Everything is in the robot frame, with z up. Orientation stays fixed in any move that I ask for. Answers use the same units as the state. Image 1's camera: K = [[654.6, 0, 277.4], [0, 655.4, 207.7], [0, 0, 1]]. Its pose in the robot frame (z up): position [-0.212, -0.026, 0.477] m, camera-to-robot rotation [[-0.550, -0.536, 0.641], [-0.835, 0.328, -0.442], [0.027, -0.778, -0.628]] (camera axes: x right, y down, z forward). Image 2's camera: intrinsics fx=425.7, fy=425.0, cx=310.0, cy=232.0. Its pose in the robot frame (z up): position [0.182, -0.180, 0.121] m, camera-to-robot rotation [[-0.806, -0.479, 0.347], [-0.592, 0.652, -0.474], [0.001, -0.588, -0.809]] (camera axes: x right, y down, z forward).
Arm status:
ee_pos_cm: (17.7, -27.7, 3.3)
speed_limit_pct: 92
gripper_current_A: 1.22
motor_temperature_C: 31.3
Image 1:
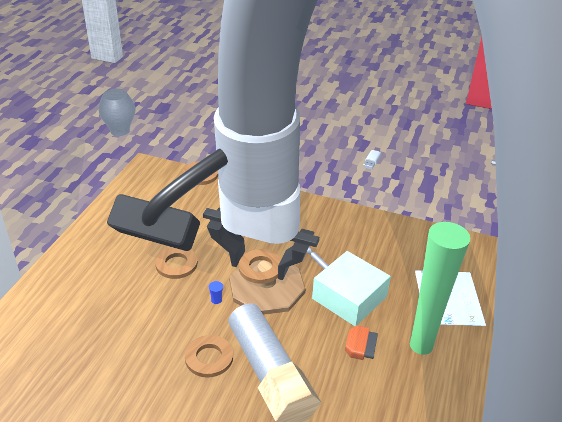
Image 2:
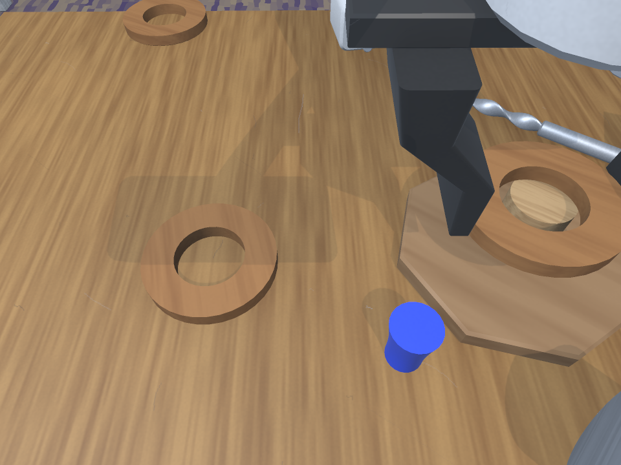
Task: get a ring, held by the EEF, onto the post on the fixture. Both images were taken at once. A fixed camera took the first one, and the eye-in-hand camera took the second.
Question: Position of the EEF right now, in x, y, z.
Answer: (17.7, -27.7, 3.3)
